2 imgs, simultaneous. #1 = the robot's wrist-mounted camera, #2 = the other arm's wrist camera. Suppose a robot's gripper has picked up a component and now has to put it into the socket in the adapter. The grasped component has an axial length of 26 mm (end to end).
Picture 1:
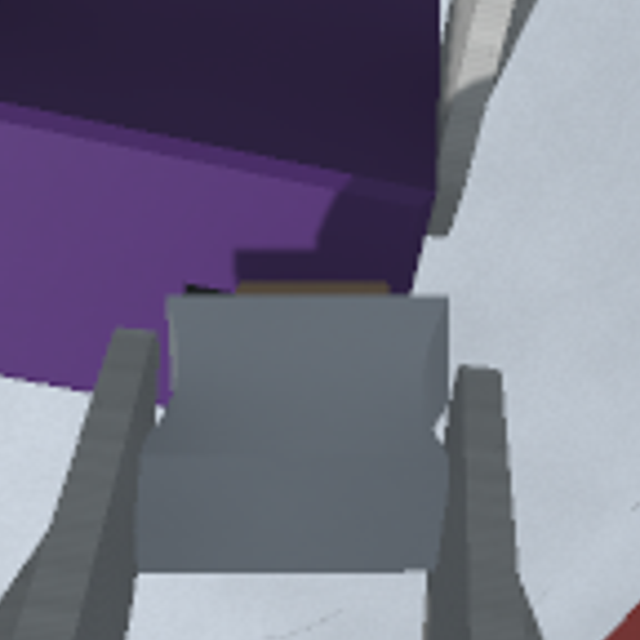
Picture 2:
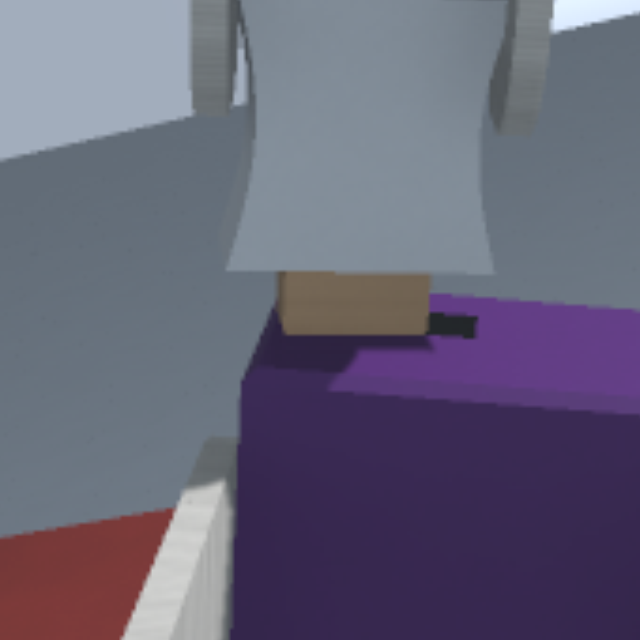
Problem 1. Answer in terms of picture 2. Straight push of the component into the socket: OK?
Not yet. Twist the component 13° clockwise, as seen from its tail end. Shift the component 4.0 mm right and 2.4 mm away from the camera. Then guide it straight in.
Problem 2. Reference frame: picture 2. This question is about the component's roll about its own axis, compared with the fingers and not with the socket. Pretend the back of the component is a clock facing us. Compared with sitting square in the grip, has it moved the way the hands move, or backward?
It has moved backward, 7°.
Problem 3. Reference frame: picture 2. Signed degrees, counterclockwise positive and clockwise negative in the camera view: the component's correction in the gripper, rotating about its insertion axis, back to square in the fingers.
-7°
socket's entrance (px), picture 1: (254, 330)
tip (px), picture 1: (314, 311)
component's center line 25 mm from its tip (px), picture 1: (291, 509)
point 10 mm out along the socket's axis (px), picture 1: (243, 403)
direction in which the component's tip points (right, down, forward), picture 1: [-0.01, -0.44, 0.90]
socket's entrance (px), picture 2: (404, 321)
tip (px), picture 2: (350, 324)
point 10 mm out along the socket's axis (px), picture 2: (412, 194)
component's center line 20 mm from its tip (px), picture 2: (366, 61)
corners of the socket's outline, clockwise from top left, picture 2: (335, 304), (477, 316), (475, 338), (327, 326)
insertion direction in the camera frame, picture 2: [-0.10, 0.94, 0.31]
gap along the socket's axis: 0.3 mm
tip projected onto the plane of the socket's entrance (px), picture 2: (350, 328)
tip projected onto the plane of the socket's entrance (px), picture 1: (314, 309)
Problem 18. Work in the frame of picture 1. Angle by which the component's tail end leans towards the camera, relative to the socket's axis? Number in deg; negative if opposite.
0
